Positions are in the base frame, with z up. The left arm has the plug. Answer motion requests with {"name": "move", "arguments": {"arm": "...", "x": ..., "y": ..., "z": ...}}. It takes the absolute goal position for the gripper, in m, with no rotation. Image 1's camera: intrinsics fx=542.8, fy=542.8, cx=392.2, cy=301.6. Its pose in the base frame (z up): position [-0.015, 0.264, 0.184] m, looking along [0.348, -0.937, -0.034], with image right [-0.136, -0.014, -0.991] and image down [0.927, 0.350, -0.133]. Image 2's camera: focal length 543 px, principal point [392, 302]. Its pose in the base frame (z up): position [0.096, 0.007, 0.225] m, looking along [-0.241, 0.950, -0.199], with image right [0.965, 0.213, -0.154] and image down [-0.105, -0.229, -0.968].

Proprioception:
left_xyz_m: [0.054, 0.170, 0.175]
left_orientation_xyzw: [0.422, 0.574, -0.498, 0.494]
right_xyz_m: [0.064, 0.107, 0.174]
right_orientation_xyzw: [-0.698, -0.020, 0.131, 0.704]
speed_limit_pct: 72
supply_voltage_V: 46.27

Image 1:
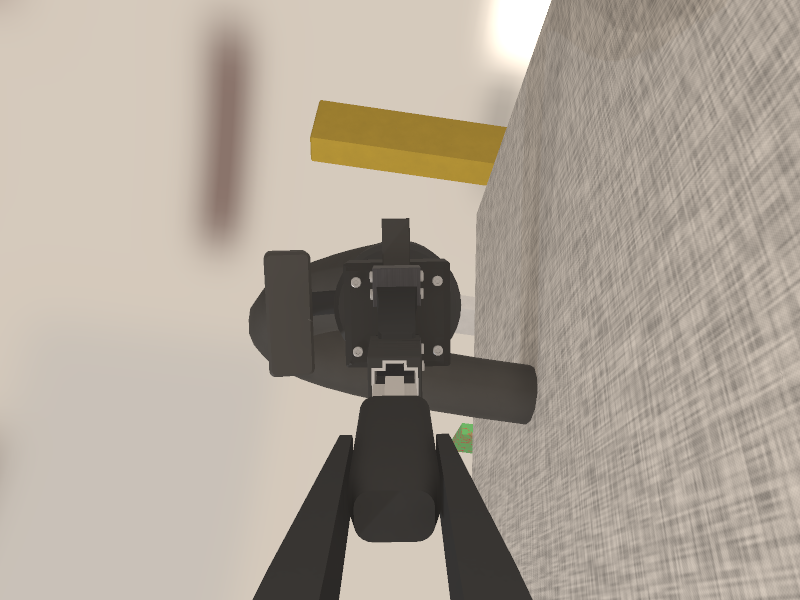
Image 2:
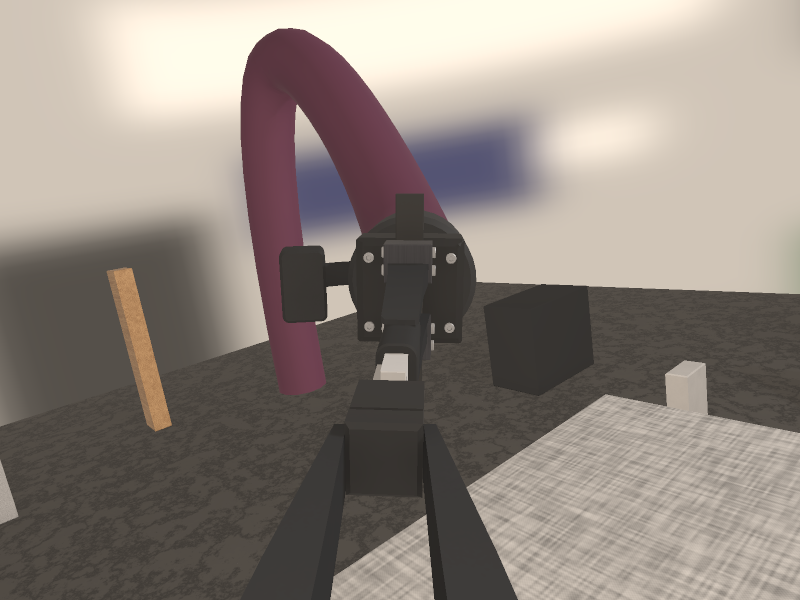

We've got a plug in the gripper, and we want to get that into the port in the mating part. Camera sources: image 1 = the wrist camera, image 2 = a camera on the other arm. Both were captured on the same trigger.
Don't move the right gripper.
{"name": "move", "arguments": {"arm": "right", "x": 0.064, "y": 0.107, "z": 0.174}}
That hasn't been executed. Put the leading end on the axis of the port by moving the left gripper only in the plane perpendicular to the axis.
{"name": "move", "arguments": {"arm": "left", "x": 0.054, "y": 0.170, "z": 0.175}}
